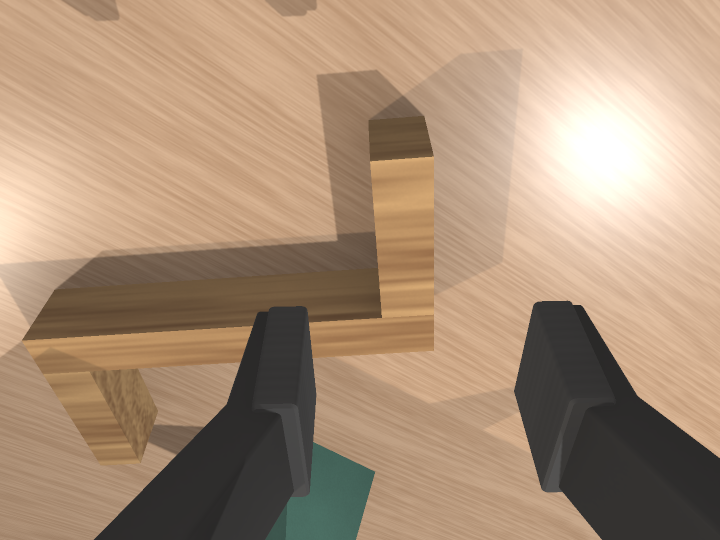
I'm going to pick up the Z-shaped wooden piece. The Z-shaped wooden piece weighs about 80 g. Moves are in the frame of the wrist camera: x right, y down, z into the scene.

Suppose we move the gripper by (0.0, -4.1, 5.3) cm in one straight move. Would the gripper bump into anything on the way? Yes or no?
No

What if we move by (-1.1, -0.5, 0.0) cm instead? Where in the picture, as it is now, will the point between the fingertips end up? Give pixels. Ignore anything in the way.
(360, 324)

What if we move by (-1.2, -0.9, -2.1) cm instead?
(353, 316)

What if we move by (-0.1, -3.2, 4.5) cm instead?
(395, 212)

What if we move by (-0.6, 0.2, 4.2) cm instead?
(380, 335)

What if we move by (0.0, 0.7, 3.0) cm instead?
(403, 362)

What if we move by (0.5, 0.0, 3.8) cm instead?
(422, 330)

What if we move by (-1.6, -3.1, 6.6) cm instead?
(345, 223)
